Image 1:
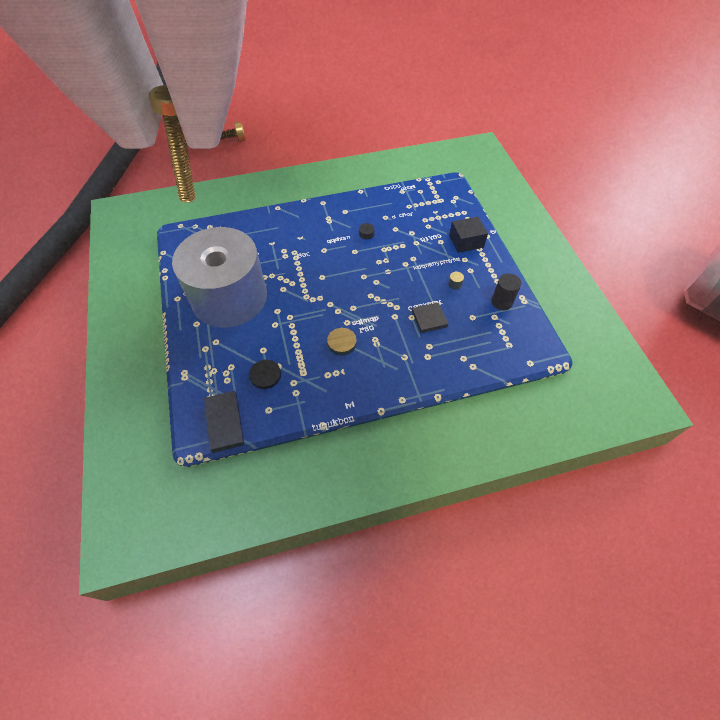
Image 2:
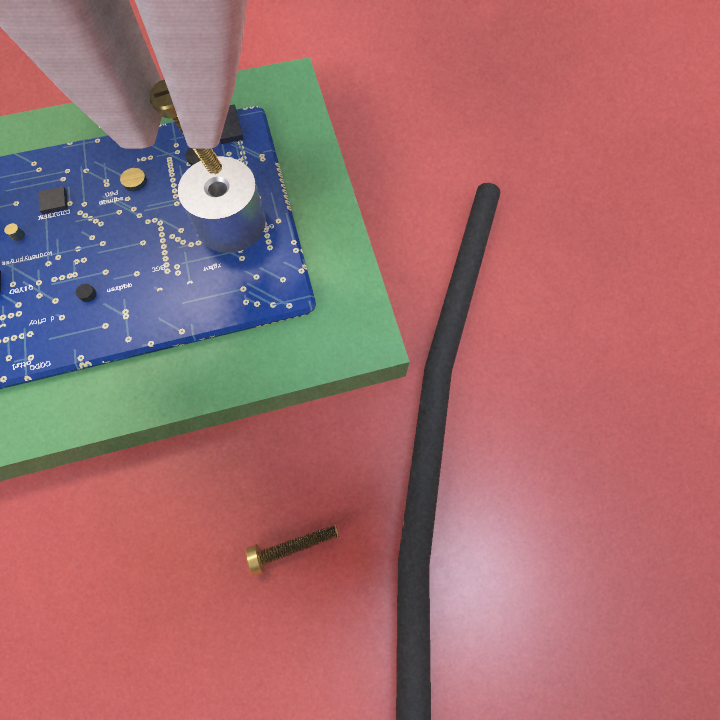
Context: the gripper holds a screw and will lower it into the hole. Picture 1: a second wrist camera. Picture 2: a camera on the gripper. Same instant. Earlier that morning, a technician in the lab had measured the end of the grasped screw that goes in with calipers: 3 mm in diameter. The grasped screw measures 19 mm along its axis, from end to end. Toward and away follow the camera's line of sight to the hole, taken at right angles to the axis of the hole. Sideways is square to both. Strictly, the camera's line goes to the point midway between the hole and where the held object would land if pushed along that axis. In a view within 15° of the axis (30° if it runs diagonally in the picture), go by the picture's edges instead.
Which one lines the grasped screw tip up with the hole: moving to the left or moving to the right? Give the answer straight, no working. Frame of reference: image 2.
Left
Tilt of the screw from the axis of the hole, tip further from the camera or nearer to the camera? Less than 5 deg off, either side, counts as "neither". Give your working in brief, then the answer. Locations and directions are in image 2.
If it were straight, the screw would be seen about 45° from end-on
It's seen about 42° from end-on
Its back end leans 45 - 42 = 3° nearer to the camera, so its tip points further from the camera
So: neither
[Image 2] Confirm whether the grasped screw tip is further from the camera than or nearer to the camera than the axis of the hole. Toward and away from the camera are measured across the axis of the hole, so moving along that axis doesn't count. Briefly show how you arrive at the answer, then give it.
Image 2: tip at [215, 168], hole at [216, 186]
Image 1: tip at [187, 198], hole at [214, 256]
Let g be the gap along the axis, d the offset away from image 2's camera, and s the offset to the right in image 2
s ≈ 1.1 mm
In image 2 it looks 3.2 mm out along the axis: 0.68 g + 0.73 d - 0.01 s = 3.2
In image 1 it looks 11.2 mm out along the axis: 0.72 g - 0.69 d = 11.2
Solving: g = 10.4 mm, d = -5.3 mm
So: Nearer
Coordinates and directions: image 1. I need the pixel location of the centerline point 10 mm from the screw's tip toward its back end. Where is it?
[177, 146]
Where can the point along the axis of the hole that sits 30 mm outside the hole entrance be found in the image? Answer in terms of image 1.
[161, 109]
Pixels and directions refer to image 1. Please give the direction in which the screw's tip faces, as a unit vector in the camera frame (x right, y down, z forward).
[-0.12, 0.61, 0.78]
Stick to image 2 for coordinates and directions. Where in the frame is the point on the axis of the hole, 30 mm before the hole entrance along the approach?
[163, 54]
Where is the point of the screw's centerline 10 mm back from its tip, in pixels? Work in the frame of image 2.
[191, 131]
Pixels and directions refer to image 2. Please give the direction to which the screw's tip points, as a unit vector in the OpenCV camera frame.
[0.12, 0.25, 0.96]
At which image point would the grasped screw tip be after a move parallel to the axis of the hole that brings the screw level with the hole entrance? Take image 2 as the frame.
[229, 204]
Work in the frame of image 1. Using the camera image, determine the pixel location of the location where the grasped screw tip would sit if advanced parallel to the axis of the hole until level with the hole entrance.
[203, 240]
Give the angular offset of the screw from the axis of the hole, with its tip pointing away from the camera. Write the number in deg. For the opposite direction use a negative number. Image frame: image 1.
-3
